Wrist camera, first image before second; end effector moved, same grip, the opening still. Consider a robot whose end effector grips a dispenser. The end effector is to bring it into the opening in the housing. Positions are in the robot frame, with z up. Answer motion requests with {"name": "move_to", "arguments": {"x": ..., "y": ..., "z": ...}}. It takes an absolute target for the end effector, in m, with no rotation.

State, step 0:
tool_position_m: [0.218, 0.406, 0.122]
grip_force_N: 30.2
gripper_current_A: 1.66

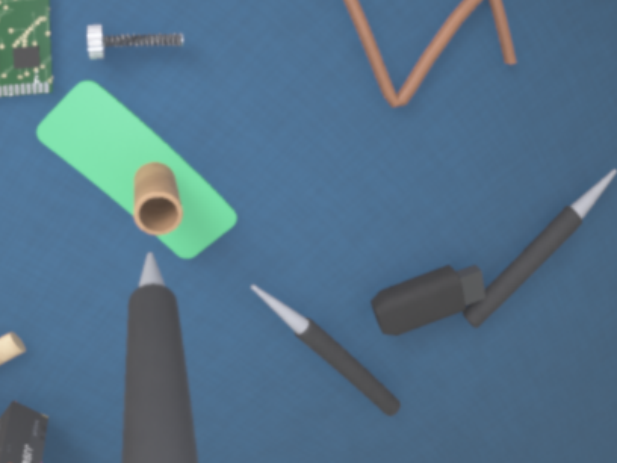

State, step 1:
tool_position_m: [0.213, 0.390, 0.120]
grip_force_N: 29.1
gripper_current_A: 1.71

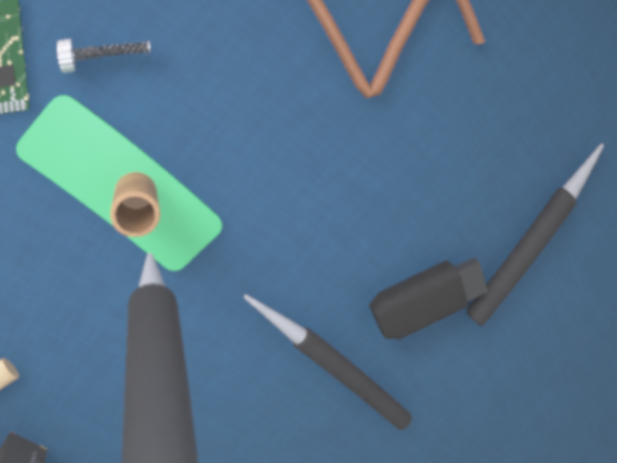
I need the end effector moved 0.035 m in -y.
{"name": "move_to", "arguments": {"x": 0.213, "y": 0.355, "z": 0.120}}
